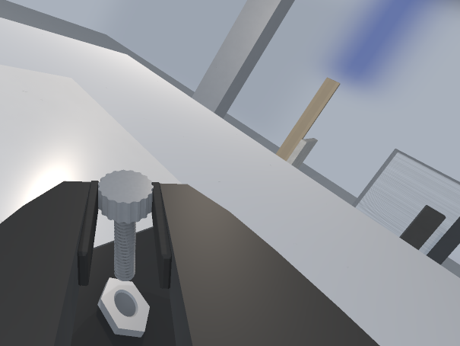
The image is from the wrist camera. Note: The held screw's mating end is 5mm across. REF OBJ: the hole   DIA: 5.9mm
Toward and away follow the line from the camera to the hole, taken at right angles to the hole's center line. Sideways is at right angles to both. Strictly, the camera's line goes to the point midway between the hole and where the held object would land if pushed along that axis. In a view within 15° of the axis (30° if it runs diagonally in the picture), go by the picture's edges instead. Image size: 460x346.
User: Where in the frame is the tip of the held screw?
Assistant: [124, 272]
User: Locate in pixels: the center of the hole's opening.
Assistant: [126, 302]
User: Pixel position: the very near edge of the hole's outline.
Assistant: [121, 311]
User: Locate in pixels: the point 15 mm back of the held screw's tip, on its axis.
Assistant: [125, 217]
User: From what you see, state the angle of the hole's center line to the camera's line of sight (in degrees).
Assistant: 47
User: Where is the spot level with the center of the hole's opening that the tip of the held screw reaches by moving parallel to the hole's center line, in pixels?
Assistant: [105, 304]
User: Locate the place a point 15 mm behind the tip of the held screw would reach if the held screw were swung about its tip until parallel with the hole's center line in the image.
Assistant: [154, 222]
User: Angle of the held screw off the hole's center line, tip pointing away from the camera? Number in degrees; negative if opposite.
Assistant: 13
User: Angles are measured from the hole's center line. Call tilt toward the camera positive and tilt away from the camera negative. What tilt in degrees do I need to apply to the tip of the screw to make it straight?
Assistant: +13°
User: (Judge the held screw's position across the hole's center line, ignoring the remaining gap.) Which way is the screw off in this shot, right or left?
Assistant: It's off to the left.
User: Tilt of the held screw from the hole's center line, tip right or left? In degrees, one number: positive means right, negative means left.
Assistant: 23
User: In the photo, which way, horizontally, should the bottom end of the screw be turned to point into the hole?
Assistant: Left
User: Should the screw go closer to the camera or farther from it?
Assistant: Farther
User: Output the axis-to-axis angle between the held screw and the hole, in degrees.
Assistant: 26
